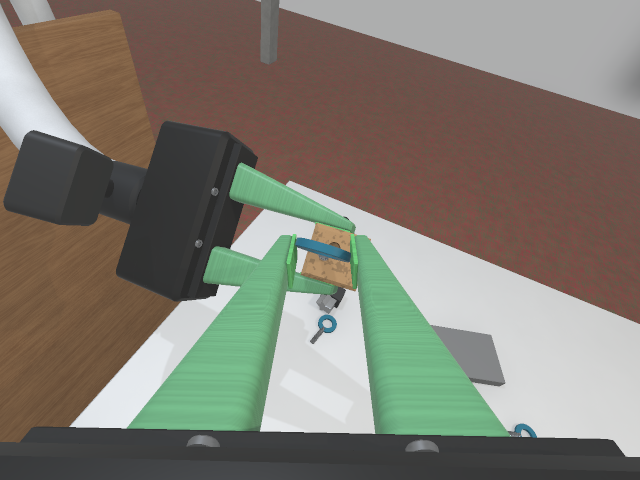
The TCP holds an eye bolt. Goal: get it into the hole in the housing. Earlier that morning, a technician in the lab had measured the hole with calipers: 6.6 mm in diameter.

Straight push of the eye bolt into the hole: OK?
Not yet. Swing the eye bolt's rear end 4.4° down in the image, pivoting on its tip. Shift the eye bolt 5.0 mm right and 3.6 mm up in the image. Then guide it straight in.

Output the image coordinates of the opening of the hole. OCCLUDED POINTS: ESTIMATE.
(334, 248)

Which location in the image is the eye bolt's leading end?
(324, 255)

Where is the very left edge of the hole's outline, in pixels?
(327, 248)

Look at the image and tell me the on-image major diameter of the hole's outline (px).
12 px

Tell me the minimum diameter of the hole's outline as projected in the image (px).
12 px

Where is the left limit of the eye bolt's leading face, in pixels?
(319, 255)

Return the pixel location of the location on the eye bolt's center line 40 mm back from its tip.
(322, 248)

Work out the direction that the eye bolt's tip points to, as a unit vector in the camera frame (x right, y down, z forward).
[0.03, 0.11, 0.99]

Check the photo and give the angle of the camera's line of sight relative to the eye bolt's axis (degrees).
3.7°

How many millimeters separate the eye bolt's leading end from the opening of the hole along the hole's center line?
Can't tell exactly when looking along the axis: about 0 to 4 mm. A side view would help.

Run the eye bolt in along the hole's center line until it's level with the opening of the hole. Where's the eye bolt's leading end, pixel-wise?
(324, 255)

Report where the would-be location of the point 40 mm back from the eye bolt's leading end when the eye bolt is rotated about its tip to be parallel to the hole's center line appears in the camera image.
(322, 256)
